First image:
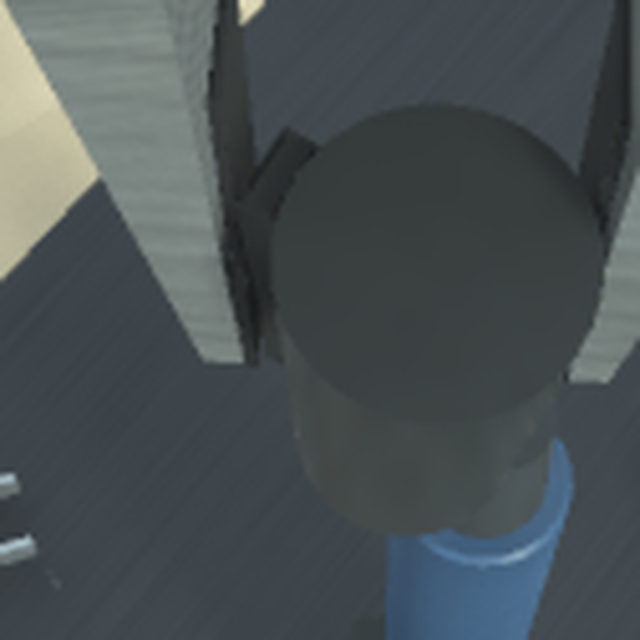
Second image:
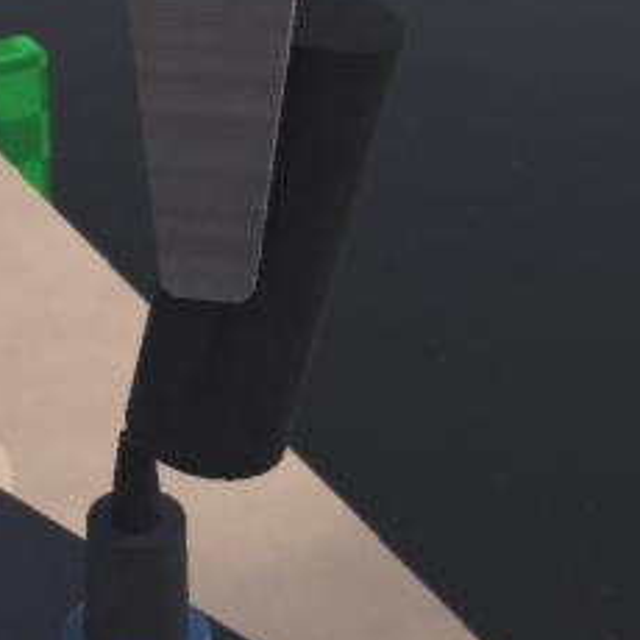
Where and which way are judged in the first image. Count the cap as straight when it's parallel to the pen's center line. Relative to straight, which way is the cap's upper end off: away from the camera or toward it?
Its upper end is off toward the camera.

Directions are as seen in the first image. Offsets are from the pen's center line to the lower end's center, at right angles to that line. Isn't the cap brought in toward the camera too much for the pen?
Yes

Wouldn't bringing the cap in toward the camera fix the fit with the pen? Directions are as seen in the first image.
No

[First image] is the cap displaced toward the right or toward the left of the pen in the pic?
toward the left

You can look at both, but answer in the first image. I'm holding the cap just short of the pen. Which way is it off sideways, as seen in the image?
Left.

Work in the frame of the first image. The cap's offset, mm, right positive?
-6.9 mm

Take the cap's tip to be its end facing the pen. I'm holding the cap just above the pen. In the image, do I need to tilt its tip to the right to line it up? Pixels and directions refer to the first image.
Yes
